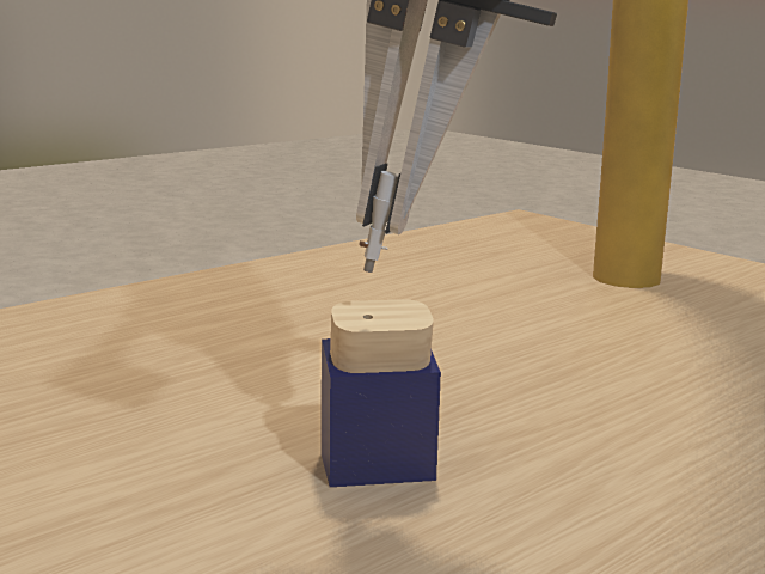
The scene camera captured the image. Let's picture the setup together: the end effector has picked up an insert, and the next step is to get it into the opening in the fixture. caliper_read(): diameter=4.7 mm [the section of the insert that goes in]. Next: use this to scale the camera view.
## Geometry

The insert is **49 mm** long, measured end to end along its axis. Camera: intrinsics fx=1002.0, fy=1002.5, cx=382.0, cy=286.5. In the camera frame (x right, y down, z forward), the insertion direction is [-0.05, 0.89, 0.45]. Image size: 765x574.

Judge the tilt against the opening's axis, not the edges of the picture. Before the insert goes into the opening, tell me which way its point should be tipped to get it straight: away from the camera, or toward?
Away

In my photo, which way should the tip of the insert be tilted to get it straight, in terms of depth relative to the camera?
Away from the camera

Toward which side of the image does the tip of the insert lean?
Left

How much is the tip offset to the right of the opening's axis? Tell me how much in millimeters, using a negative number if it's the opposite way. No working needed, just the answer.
-1.1

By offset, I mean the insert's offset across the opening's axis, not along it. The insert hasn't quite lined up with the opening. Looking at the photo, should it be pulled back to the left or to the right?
It should be pulled back to the right.

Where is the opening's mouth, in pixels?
(368,316)

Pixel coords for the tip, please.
(368,271)

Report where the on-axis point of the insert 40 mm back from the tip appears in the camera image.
(386,192)

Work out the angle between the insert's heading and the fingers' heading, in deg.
0°

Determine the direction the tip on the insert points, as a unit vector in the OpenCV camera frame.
[-0.22, 0.93, 0.30]

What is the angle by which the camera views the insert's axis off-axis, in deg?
73°

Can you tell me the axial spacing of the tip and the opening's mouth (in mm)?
25.1 mm

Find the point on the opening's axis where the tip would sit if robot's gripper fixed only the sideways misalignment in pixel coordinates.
(370,271)

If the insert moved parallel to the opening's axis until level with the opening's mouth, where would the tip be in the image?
(365,316)
